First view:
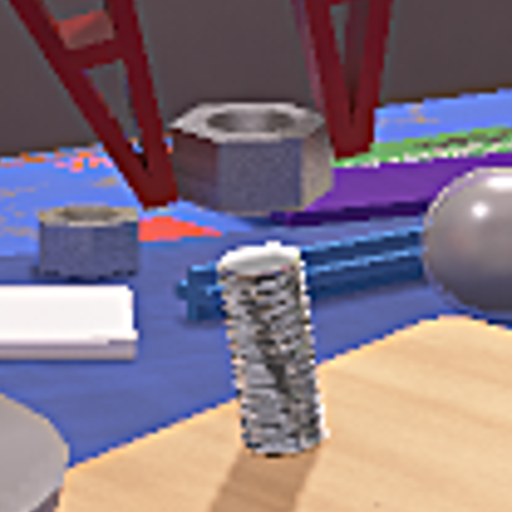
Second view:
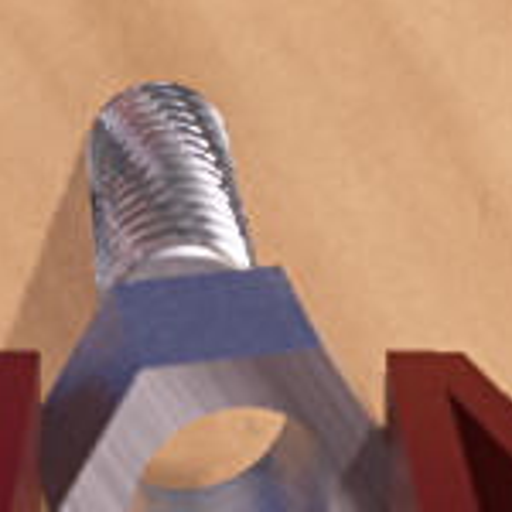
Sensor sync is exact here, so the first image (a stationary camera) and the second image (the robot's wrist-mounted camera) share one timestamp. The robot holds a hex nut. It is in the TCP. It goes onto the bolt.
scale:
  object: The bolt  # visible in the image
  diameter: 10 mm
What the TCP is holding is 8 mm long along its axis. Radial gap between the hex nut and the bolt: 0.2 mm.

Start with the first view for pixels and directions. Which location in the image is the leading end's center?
[251, 194]

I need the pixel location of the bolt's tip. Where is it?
[259, 258]

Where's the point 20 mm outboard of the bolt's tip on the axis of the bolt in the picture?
[236, 91]

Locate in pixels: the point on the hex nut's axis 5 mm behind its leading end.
[250, 151]

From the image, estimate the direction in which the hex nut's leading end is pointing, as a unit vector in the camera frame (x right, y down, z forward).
[0.01, 0.96, 0.28]

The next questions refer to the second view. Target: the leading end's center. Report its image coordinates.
[196, 403]

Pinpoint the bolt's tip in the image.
[183, 324]

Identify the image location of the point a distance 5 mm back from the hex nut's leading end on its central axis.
[217, 459]

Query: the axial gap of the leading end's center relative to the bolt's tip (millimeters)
7.8 mm

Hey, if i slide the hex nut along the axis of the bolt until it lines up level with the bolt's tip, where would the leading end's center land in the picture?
[184, 324]

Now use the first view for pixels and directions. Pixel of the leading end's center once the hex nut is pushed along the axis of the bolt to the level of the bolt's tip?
[259, 258]

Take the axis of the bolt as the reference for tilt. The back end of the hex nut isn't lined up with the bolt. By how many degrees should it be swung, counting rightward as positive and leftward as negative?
-7°

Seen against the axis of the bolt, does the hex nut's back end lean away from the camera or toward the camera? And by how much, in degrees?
away, 1°
